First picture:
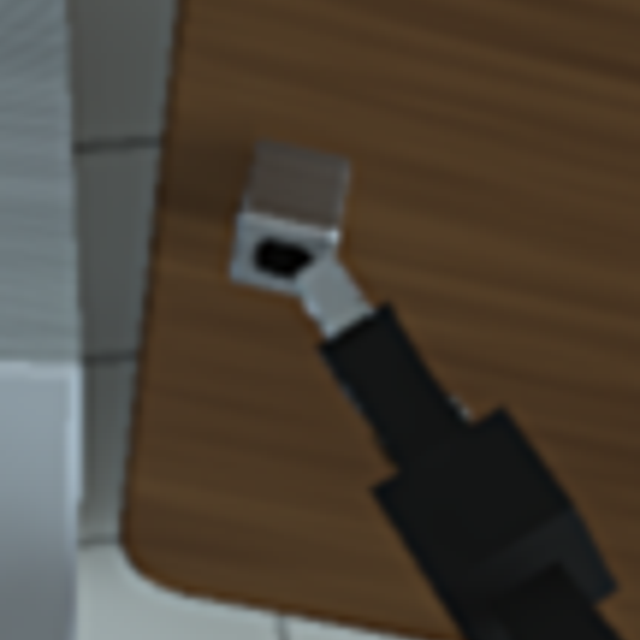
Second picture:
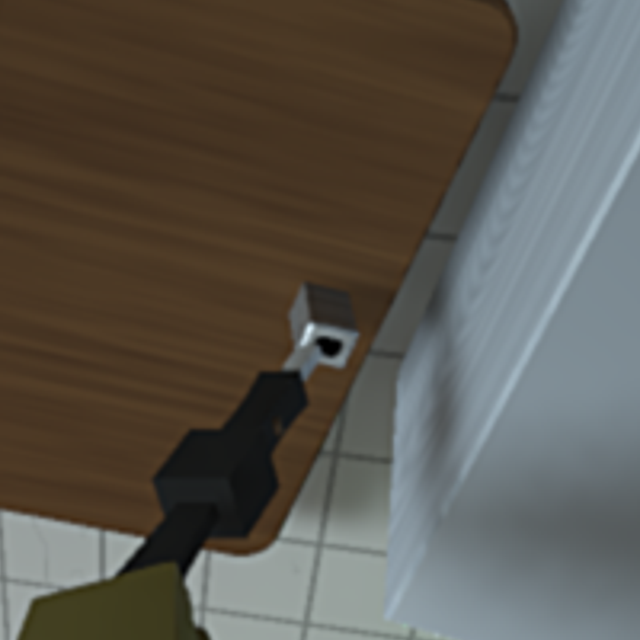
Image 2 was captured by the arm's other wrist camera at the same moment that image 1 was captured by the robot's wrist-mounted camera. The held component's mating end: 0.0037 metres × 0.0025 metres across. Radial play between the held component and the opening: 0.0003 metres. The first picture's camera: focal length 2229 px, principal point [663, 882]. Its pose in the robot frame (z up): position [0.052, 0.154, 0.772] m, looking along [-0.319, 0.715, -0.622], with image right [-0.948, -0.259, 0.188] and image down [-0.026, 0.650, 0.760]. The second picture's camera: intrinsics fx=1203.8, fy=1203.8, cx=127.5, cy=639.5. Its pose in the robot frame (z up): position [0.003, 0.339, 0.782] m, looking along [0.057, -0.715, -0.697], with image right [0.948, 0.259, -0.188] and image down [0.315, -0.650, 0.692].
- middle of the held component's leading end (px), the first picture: [318, 277]
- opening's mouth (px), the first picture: [283, 259]
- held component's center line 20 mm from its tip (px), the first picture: [420, 428]
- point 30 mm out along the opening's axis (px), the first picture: [230, 512]
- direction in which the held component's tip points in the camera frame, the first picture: [-0.44, -0.68, 0.58]
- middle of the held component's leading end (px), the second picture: [309, 352]
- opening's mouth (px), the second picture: [327, 346]
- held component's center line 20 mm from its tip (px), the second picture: [256, 427]
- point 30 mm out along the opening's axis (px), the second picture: [353, 484]
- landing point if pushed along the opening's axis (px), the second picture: [308, 345]
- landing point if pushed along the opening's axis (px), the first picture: [320, 263]
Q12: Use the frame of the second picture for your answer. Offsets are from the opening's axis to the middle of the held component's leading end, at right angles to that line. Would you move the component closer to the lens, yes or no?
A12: No
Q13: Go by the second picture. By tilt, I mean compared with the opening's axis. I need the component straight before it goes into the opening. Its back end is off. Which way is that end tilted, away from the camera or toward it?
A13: Toward the camera.
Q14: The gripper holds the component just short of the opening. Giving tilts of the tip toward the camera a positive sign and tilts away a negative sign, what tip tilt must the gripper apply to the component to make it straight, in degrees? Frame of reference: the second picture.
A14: +9°
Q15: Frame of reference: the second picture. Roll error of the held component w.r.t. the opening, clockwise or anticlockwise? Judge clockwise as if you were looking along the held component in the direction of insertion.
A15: anticlockwise
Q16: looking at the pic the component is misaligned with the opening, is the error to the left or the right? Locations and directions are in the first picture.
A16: to the right
